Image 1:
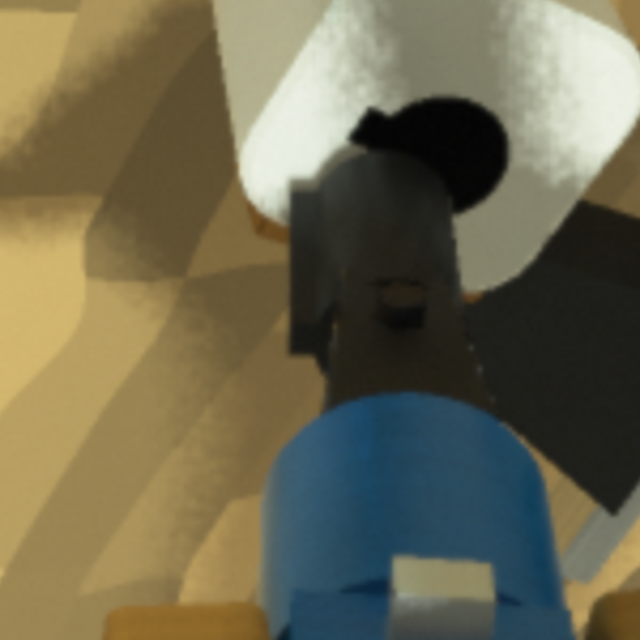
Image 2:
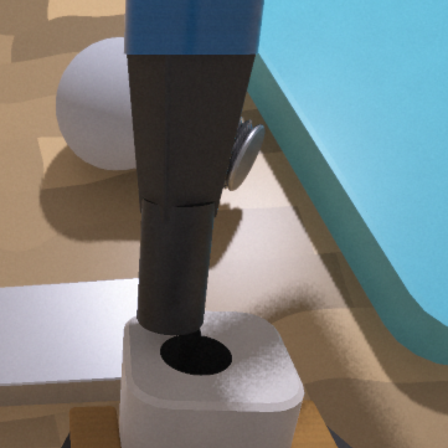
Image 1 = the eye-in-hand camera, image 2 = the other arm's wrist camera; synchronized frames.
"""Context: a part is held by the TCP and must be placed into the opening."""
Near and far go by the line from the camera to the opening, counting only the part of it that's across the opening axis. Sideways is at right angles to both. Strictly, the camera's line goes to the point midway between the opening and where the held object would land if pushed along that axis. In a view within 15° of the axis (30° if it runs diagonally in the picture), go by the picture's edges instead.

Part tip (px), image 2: [169, 321]
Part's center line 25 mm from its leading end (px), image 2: [179, 193]
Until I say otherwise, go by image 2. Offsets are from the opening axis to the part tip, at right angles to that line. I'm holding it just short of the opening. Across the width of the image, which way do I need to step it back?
To the right.
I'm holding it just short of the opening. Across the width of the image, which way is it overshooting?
To the left.
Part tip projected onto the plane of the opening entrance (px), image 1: [373, 183]
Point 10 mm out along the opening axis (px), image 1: [455, 213]
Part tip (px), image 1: [380, 208]
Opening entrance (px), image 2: [195, 353]
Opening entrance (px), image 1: [437, 158]
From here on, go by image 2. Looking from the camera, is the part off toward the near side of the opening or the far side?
Far side
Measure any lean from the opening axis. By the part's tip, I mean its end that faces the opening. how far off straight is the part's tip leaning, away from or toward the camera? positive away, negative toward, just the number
-7°
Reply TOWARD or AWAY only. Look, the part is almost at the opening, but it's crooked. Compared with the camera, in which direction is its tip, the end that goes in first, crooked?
TOWARD
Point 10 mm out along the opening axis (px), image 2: [201, 309]
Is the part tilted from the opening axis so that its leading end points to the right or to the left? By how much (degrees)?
Right, 1 degree
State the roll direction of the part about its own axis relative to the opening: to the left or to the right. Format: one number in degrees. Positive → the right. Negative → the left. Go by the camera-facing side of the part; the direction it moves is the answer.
27
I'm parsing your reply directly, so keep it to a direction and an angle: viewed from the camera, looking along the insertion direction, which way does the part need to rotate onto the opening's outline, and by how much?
clockwise 27°
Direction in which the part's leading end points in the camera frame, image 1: [0.14, -0.50, 0.86]
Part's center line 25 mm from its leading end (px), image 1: [391, 350]
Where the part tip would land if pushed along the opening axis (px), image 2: [167, 341]
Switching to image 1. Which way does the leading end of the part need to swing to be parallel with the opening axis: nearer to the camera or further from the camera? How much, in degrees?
Nearer, 5 degrees
